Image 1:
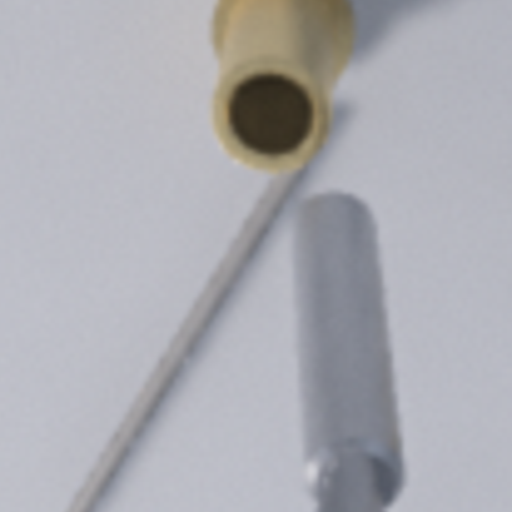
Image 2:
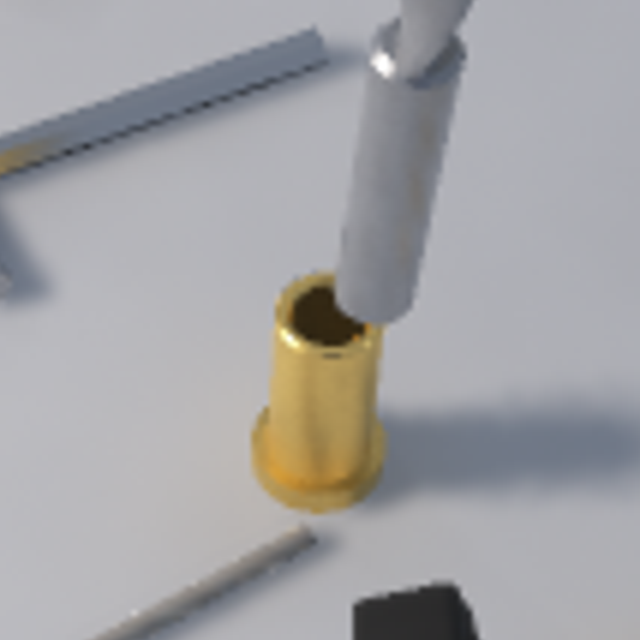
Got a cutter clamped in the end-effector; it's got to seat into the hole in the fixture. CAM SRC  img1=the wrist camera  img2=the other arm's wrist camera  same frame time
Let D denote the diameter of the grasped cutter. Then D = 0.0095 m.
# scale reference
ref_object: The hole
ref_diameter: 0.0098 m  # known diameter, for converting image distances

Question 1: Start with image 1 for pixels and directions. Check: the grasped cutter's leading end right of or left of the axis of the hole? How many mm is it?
8.1 mm right

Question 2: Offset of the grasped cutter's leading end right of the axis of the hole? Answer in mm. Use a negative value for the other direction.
8.1

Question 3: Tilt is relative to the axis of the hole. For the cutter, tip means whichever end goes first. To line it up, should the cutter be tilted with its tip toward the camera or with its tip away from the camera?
Tilt it 6° with its tip away from the camera.

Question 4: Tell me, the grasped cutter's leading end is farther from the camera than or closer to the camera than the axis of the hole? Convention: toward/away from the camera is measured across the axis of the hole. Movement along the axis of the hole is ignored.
Farther

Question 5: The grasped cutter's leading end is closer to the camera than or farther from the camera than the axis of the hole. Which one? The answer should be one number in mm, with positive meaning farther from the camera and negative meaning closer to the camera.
5.6

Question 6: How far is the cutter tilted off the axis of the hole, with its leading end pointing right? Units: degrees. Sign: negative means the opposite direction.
-5

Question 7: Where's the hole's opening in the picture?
[271, 117]

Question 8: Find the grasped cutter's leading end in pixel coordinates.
[333, 225]

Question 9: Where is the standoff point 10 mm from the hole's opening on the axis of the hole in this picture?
[265, 153]

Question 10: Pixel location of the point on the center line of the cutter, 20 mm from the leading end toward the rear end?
[342, 330]

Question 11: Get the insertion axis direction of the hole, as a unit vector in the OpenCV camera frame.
[0.00, -0.61, 0.80]

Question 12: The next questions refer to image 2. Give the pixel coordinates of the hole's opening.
[330, 312]

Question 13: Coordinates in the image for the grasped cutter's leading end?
[373, 294]

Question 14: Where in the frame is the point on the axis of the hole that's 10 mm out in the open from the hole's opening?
[335, 258]

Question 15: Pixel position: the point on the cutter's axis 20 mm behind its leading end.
[392, 192]

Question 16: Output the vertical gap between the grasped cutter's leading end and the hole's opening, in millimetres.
13.9

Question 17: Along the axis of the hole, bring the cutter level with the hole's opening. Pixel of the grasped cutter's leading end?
[365, 370]

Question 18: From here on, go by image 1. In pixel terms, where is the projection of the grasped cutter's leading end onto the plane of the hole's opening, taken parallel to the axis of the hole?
[336, 172]

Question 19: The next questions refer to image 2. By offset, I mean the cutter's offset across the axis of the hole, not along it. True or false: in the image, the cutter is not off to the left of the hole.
True

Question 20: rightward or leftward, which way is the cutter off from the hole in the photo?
rightward

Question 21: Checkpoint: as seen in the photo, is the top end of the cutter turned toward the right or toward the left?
right
